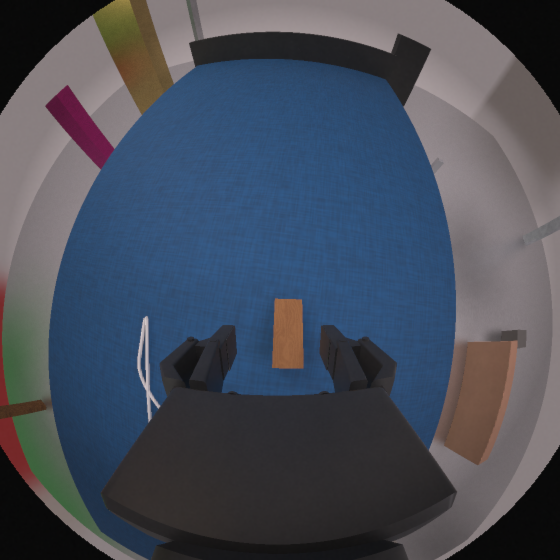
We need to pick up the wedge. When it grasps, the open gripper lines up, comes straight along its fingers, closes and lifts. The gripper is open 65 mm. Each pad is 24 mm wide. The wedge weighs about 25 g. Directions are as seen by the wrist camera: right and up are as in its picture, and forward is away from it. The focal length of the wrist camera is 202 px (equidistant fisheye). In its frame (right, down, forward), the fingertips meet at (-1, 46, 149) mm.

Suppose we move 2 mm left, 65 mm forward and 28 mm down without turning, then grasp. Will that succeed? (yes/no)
yes
